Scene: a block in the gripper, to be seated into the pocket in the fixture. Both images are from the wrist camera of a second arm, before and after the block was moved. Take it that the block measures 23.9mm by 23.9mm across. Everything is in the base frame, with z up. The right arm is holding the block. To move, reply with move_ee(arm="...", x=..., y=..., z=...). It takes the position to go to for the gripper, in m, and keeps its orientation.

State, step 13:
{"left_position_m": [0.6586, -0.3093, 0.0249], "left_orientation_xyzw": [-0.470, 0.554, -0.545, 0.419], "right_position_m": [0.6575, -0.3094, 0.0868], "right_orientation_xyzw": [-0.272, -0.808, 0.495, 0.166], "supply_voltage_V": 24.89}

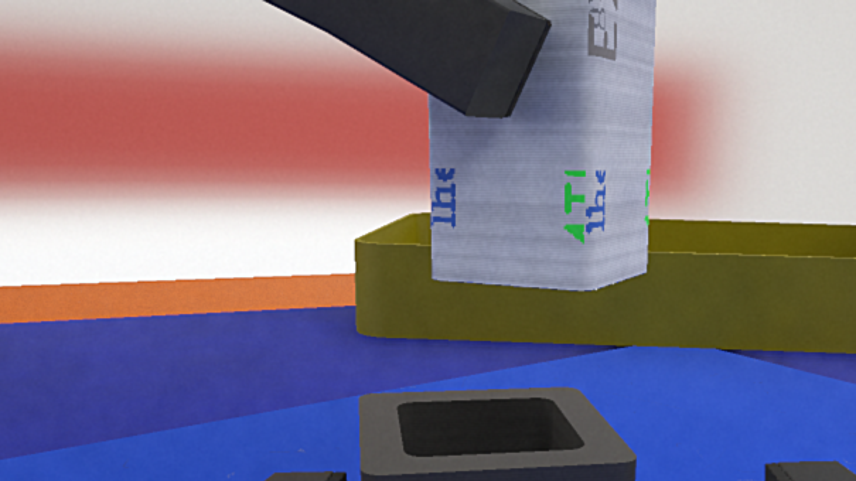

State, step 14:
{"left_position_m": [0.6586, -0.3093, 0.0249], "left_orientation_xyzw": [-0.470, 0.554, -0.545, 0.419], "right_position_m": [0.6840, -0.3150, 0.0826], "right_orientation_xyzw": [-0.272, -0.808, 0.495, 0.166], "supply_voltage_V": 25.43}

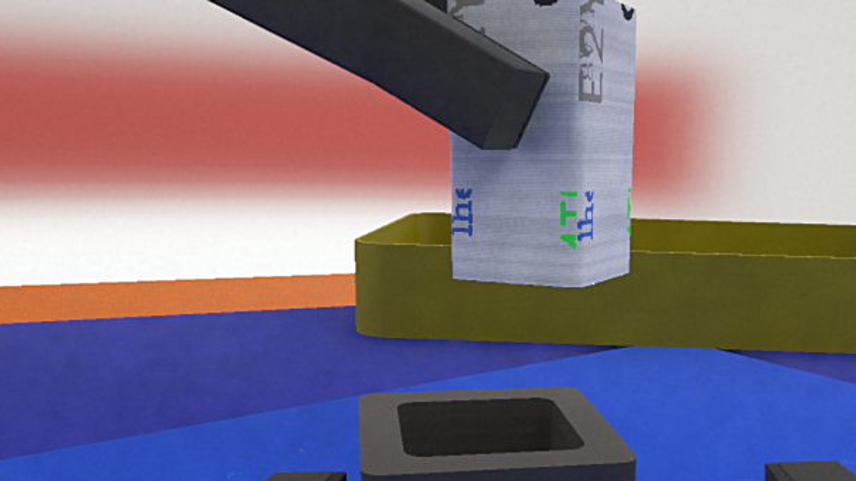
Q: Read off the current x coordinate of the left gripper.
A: 0.6586
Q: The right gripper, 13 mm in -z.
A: move_ee(arm="right", x=0.6840, y=-0.3150, z=0.0696)
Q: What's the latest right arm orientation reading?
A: [-0.272, -0.808, 0.495, 0.166]
